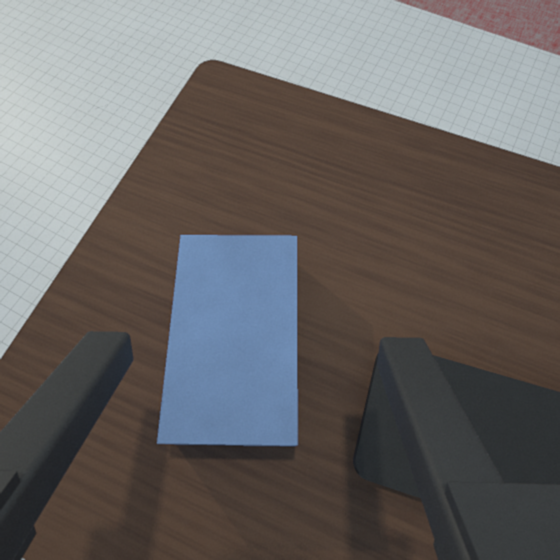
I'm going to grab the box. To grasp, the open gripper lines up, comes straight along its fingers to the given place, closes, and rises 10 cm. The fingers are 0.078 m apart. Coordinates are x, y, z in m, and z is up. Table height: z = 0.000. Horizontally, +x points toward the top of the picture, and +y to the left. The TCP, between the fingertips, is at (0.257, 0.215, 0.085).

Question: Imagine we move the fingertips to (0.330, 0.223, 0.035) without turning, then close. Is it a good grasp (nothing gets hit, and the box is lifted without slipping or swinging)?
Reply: No.

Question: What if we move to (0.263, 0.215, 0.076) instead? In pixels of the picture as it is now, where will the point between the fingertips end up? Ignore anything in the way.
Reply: (256, 335)

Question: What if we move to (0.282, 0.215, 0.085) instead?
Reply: (257, 275)
